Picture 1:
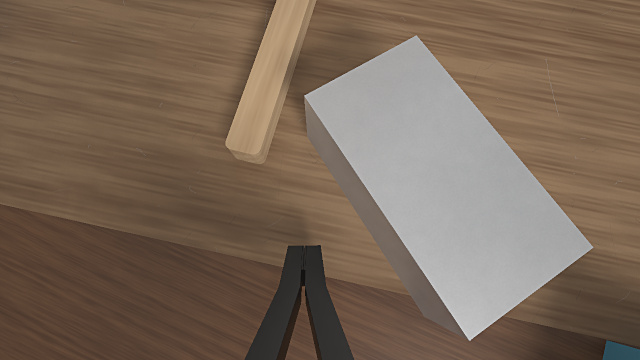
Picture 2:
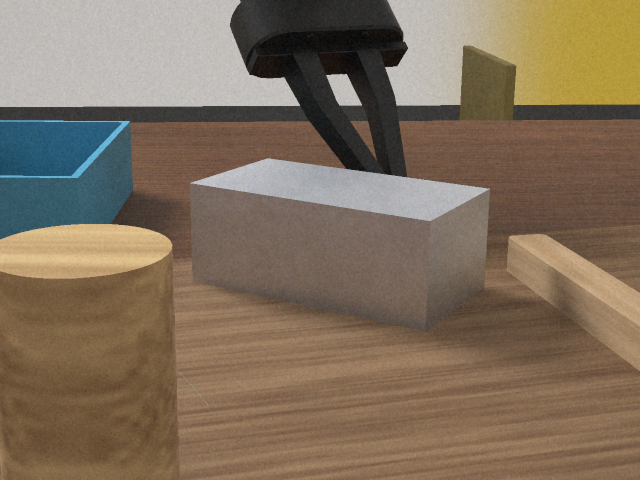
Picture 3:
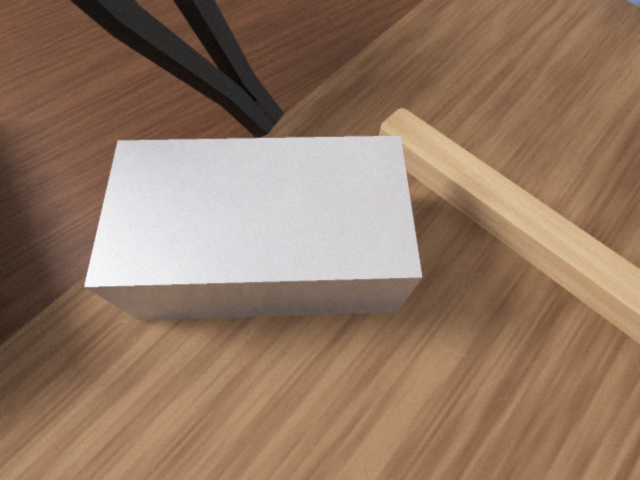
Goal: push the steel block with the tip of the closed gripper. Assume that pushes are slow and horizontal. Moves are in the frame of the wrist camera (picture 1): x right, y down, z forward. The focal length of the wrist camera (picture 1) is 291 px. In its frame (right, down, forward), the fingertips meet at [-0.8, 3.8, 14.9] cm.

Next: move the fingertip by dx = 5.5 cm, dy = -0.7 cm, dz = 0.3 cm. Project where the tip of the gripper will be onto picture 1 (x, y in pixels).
[410, 238]

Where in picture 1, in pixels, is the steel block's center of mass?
[420, 180]

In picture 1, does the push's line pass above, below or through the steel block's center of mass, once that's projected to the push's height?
Below it

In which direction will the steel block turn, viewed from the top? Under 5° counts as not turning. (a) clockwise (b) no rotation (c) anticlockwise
c

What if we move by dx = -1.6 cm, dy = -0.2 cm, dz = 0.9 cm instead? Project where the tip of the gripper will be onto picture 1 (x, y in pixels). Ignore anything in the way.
[275, 246]

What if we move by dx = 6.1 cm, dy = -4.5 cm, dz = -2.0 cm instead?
[439, 164]

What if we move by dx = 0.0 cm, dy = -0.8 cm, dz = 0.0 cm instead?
[304, 238]

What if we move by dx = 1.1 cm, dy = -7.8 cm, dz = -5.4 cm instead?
[330, 56]

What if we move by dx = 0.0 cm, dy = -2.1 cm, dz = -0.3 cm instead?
[304, 213]

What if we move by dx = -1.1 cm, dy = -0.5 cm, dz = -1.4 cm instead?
[280, 251]
